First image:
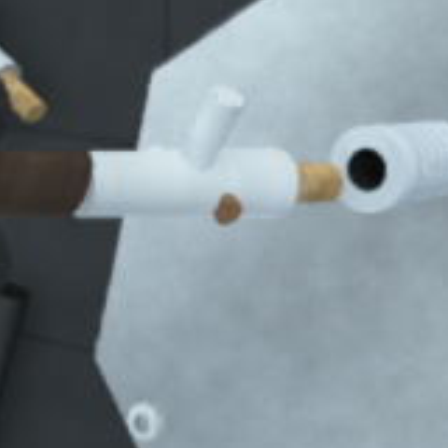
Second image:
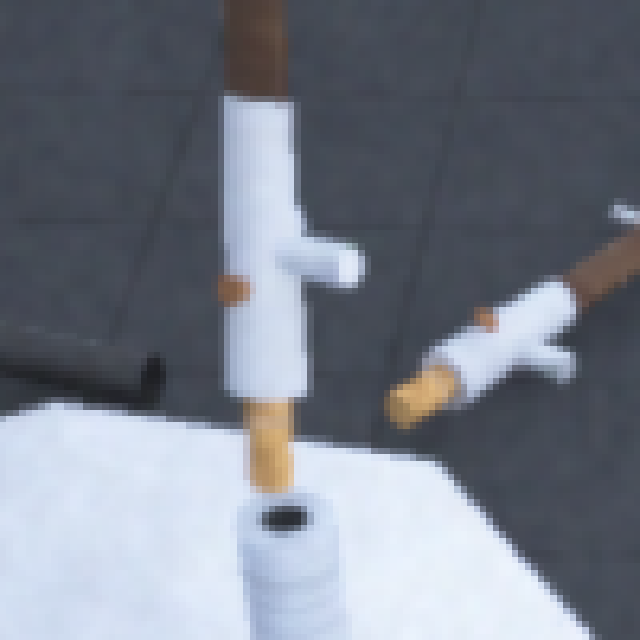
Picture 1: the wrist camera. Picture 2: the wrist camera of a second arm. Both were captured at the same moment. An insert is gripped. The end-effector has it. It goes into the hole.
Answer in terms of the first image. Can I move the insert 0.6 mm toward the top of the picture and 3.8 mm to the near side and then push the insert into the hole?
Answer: No. Swing the insert's rear end 6 degrees toward the bottom of the picture and 15 degrees to the near side, pivoting on its tip. Then make that move, and push it straight in.
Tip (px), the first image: (329, 182)
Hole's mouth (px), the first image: (366, 169)
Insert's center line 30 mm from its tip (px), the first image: (35, 184)
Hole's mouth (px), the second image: (285, 518)
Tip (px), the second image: (271, 486)
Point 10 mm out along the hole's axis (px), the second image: (269, 396)
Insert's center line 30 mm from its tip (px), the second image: (254, 45)
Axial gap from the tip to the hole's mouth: 0.6 mm
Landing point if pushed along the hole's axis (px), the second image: (272, 493)
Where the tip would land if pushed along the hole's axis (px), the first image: (332, 182)
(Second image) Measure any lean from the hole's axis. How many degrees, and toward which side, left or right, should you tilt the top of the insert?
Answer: 6 degrees, left
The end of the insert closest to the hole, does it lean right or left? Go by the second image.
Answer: It leans left.
